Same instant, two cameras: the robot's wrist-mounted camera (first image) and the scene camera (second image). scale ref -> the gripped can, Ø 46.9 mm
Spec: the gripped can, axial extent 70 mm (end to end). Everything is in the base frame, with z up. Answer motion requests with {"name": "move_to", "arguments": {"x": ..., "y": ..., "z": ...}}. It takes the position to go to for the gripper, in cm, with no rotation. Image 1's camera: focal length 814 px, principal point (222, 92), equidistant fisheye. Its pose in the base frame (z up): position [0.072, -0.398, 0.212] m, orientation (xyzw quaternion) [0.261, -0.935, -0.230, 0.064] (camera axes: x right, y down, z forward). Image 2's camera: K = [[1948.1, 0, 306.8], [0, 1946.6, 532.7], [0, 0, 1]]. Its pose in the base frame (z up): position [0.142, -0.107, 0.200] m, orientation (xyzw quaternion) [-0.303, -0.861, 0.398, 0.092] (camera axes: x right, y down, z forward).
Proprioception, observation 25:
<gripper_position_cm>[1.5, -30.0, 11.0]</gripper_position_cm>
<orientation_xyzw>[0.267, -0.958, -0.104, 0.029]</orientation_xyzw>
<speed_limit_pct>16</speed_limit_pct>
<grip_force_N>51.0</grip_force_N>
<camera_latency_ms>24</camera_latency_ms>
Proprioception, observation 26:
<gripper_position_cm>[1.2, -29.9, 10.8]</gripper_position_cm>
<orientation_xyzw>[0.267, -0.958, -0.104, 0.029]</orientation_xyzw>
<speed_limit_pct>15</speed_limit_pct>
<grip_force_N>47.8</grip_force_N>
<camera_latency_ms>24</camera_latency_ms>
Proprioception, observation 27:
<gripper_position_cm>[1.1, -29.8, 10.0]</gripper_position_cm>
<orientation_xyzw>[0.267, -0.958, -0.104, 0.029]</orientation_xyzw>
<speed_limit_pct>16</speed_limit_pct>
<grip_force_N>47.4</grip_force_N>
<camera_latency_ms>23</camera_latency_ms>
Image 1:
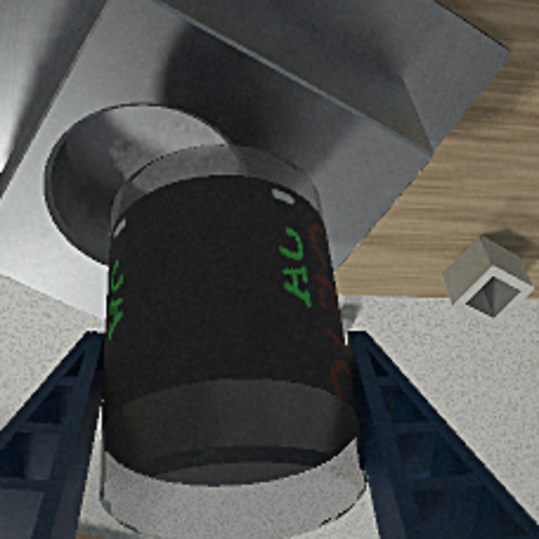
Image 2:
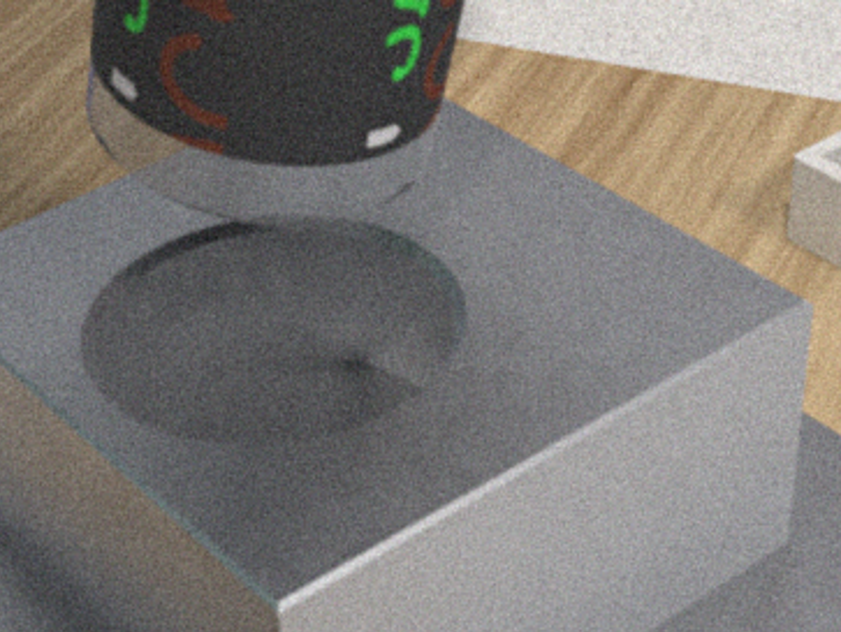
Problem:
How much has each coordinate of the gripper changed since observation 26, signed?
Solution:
[-0.1, 0.1, -0.8]
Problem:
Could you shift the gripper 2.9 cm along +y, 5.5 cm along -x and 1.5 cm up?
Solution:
{"name": "move_to", "arguments": {"x": -4.4, "y": -26.9, "z": 11.5}}
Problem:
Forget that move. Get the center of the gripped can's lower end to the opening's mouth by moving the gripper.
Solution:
{"name": "move_to", "arguments": {"x": 2.2, "y": -28.2, "z": 8.2}}
